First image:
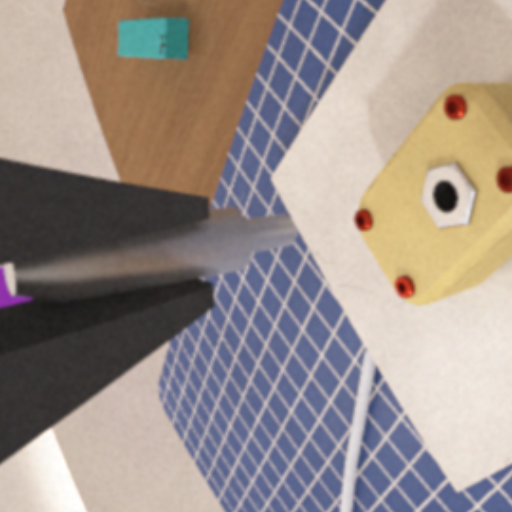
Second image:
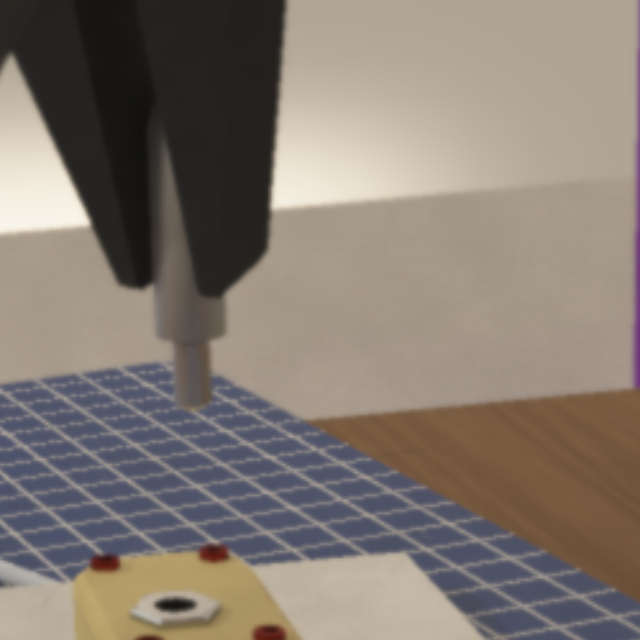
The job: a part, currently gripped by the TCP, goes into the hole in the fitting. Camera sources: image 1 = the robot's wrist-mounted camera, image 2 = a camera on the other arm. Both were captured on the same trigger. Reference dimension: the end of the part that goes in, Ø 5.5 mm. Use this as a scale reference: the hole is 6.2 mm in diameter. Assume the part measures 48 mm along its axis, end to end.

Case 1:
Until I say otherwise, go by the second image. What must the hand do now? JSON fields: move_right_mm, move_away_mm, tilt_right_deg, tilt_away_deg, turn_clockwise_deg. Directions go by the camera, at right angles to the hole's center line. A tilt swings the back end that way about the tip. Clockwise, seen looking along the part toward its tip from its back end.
{"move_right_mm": -3.6, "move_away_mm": -12.5, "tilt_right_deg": 0, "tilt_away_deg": 0, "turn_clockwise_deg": 0}
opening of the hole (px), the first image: (445, 196)
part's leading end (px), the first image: (290, 229)
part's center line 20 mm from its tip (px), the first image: (185, 246)
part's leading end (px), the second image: (193, 407)
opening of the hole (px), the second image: (175, 605)
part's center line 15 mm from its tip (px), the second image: (189, 306)
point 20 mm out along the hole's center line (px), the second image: (170, 471)
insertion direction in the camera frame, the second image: [0.07, 0.97, 0.24]
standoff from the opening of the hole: 25.8 mm
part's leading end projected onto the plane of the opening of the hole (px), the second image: (199, 574)
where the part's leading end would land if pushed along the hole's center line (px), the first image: (396, 208)
